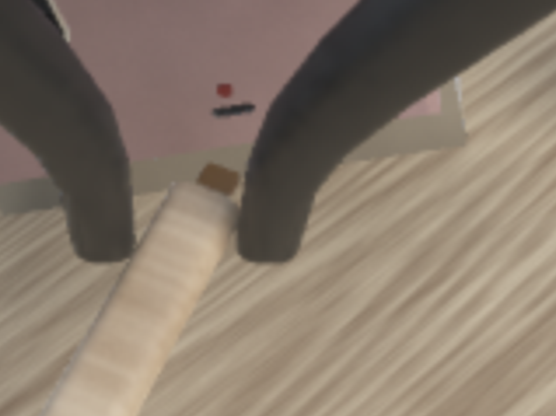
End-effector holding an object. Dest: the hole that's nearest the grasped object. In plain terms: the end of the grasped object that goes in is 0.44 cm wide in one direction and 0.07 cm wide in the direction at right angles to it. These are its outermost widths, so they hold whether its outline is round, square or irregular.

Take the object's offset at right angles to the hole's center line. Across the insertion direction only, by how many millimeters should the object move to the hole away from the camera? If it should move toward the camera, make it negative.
+1.3 mm

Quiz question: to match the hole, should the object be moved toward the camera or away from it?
Away from it

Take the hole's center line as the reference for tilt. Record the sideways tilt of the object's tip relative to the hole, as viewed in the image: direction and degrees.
Right, 20.6°

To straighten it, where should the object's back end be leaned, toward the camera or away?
It should be leaned toward the camera.
